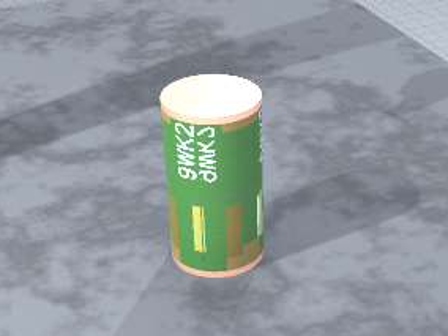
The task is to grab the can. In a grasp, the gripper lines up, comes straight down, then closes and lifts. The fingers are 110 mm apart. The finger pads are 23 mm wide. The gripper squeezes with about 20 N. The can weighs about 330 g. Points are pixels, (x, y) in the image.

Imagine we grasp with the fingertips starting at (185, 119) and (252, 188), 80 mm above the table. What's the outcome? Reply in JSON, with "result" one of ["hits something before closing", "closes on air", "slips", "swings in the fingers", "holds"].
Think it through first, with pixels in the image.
Way in: clear.
The fingers overlap it by 42 mm from their tips.
Width at the pads: 72 mm
Once gripped, the pads press on it about 15° from head-on.
Weight: about 330 g
Center of mass: (214, 177), 2 mm horizontally from the middle of where it's gripped
The pads can hold that.
Answer: {"result": "holds"}
